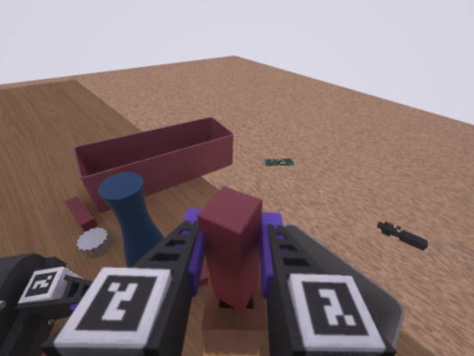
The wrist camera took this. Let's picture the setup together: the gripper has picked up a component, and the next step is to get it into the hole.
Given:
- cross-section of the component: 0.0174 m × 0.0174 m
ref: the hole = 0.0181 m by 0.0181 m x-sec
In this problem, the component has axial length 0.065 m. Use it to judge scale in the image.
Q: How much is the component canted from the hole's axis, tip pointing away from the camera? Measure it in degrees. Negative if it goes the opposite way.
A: -1

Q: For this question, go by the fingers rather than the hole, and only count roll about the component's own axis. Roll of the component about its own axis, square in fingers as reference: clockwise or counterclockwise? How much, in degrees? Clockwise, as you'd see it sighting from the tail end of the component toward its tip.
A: Clockwise, 27°

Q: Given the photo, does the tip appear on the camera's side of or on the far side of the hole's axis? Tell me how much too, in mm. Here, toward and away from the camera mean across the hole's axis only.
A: 0 mm

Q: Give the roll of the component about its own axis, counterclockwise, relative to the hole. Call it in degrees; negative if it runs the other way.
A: -27

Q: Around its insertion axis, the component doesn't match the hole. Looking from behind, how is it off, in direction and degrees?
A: Clockwise by 27°
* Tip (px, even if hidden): [236, 288]
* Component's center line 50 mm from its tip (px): [232, 231]
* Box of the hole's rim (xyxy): [218, 272, 253, 308]
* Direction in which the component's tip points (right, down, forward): [0.00, 0.80, 0.60]
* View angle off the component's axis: 24°
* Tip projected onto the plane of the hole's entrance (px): [236, 289]
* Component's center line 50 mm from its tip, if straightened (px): [242, 234]
